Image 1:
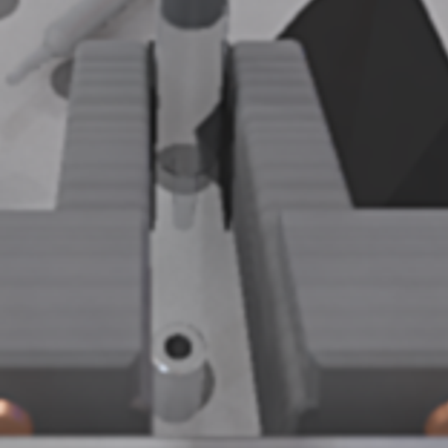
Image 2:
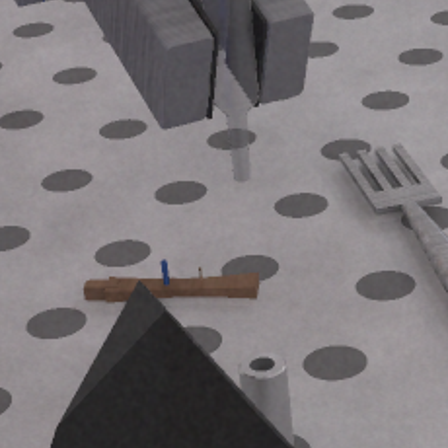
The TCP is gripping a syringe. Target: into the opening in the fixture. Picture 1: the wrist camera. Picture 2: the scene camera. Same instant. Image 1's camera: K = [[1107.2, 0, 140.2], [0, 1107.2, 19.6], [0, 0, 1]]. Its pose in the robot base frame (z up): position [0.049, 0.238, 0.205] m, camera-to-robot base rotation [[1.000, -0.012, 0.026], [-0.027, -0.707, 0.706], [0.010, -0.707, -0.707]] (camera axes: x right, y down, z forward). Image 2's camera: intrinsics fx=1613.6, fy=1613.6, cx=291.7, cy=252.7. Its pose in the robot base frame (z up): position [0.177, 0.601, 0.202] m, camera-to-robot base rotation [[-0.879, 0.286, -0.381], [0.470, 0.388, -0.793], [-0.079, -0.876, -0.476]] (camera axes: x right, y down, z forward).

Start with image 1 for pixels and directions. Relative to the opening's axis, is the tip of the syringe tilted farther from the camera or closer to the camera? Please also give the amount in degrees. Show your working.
If it were straight, the syringe would be seen about 35° from end-on
It's seen about 35° from end-on
Its back end leans 35 - 35 = 0°
Answer: 0°
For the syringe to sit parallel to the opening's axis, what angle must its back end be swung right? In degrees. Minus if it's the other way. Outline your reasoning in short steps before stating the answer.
Tip at (183, 222)
30 mm back along its center line: (189, 91)
If it were straight, that would be at (191, 93)
The difference has a component of 2.4 px left
At about 7.42 px/mm, that's 2.4 / 7.42 = 0.3 mm
Its back end leans asin(0.3 / 30) = 1° that way, so its tip points right
Answer: 1
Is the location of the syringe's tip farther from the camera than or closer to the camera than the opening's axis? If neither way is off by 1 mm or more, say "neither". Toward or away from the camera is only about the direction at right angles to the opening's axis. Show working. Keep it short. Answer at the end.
Image 1: tip at (183, 222), opening at (178, 347)
Image 2: tip at (242, 178), opening at (262, 364)
Let g be the gap along the axis, d the offset away from image 1's camera, and s the offset to the right in image 1
s ≈ -0.6 mm
In image 1 it looks 18.5 mm out along the axis: 0.48 g + 0.88 d = 18.5
In image 2 it looks 37.1 mm out along the axis: 0.85 g - 0.51 d - 0.16 s = 37.1
Solving: g = 42.3 mm, d = -2.1 mm
Answer: Closer
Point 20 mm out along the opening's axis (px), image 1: (182, 288)
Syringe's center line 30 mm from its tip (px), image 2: (229, 36)
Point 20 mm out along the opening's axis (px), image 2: (253, 281)
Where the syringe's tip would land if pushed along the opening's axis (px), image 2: (261, 358)
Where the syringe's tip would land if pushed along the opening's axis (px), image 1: (174, 357)
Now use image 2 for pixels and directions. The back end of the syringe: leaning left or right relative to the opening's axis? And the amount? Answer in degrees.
Right, 1°
